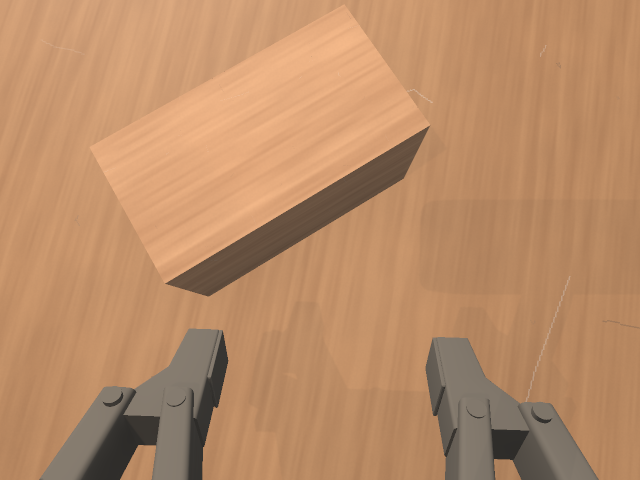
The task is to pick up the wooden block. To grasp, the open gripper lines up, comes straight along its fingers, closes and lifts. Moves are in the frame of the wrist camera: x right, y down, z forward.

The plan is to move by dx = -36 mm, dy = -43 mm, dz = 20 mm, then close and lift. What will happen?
The fingers miss it, and close on air.

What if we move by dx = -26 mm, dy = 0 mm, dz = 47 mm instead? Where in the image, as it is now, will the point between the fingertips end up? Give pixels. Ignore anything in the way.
(257, 320)

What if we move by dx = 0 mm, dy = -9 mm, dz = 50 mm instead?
(324, 295)

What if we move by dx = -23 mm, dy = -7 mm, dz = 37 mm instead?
(261, 306)

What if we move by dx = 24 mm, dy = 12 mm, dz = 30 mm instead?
(394, 365)
